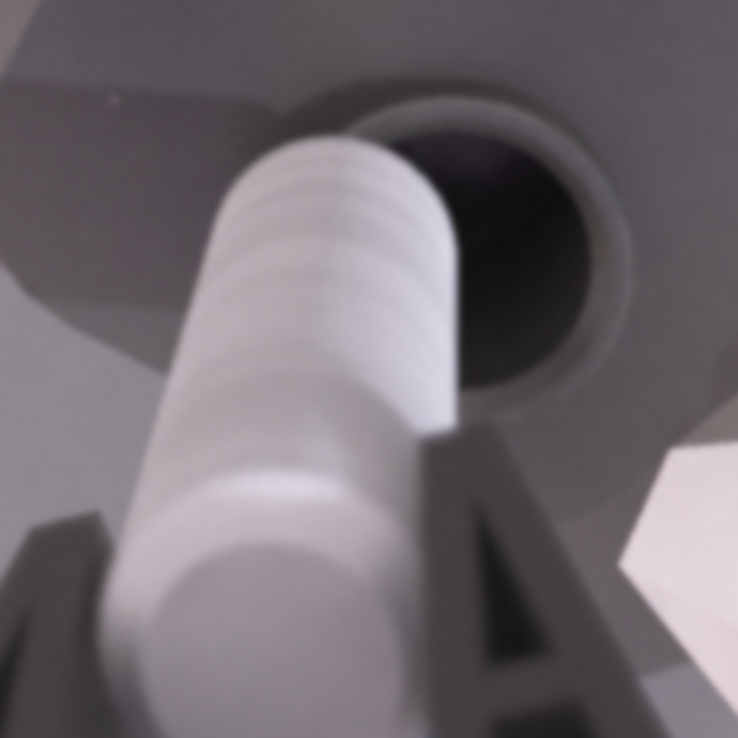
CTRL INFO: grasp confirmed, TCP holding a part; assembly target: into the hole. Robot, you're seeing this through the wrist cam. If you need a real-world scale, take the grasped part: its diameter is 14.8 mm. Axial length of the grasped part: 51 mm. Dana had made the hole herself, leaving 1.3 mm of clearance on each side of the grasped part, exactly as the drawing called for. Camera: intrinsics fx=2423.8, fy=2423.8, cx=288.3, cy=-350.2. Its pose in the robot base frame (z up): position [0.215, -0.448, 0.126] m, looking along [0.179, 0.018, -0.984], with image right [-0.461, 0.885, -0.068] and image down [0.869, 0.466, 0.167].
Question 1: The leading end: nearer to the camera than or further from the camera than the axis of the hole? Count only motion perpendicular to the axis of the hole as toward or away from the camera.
Nearer

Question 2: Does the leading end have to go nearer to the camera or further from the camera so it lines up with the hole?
Further

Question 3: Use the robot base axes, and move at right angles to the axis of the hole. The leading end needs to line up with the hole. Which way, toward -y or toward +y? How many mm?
8 mm +y

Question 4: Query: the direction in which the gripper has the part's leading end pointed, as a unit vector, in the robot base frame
[0.06, 0.04, -1.00]

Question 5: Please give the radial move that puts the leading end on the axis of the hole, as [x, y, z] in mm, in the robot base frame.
[-1.6, 7.5, 0.0]

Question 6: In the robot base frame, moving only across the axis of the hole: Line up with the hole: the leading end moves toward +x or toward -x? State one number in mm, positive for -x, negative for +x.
2

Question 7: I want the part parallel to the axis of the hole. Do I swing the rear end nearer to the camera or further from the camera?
Further

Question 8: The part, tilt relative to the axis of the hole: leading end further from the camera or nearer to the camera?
Further

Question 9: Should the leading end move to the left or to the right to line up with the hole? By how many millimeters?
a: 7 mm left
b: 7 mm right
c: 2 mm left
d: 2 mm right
b

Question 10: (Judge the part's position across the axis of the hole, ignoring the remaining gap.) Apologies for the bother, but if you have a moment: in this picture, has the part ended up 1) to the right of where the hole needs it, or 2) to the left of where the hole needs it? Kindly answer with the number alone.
2
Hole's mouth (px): (453, 269)
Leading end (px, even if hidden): (334, 245)
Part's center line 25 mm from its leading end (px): (310, 408)
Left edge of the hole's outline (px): (315, 259)
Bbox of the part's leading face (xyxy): [248, 161, 420, 328]
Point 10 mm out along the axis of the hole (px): (453, 341)
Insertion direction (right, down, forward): [0.07, -0.17, 0.98]
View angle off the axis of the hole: 24°
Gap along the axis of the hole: 2 mm
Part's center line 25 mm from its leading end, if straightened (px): (310, 442)
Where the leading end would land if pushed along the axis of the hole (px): (335, 234)
